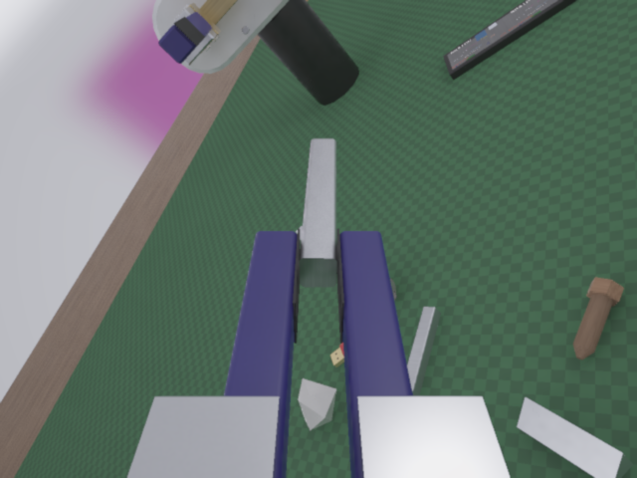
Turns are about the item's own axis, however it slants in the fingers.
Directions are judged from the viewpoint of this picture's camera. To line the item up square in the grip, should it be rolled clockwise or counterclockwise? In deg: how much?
0 deg
